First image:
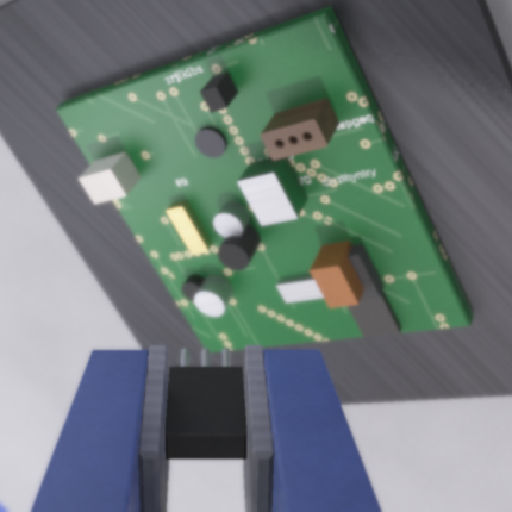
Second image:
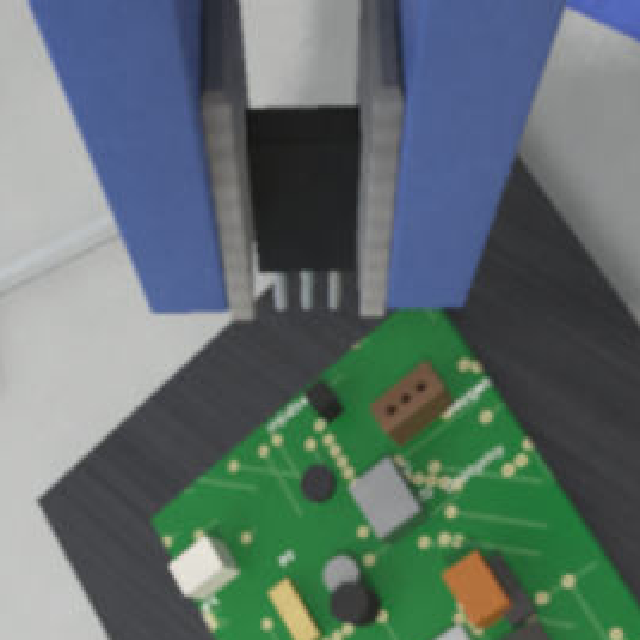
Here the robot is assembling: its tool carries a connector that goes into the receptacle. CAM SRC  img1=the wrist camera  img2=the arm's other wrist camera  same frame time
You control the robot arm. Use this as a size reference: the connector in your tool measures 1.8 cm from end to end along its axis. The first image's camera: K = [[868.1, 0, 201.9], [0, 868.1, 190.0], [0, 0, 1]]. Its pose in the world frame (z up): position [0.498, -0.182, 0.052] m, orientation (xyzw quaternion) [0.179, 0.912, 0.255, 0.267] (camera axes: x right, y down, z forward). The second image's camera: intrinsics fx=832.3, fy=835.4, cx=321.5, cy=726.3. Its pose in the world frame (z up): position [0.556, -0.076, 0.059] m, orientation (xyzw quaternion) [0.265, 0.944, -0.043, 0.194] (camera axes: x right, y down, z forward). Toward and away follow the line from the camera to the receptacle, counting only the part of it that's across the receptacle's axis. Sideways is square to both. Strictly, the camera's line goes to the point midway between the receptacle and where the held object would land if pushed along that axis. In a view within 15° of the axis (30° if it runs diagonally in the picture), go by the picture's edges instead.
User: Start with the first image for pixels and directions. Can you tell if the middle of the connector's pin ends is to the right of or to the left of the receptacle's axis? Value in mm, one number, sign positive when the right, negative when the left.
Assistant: 4.4
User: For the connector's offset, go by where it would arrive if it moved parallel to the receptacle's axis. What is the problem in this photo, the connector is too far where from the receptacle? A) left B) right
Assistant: B
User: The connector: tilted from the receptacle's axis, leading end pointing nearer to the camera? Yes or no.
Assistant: No
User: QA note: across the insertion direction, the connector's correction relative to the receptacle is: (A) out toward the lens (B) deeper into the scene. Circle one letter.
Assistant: A
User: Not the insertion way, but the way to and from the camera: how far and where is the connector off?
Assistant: 4.2 mm too far from the camera
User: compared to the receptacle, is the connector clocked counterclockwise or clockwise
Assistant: clockwise
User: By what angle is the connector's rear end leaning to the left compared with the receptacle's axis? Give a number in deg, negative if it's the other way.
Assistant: -15
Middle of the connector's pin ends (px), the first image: (205,351)
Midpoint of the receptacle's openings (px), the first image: (293,140)
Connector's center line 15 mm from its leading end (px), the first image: (206,427)
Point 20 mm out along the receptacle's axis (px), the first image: (247,214)
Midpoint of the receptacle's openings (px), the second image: (405,397)
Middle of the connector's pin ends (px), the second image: (307,305)
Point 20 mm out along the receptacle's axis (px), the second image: (356,340)
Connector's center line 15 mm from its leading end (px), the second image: (304,163)
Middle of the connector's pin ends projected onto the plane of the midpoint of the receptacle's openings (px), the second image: (424,433)
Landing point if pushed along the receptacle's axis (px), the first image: (306,172)
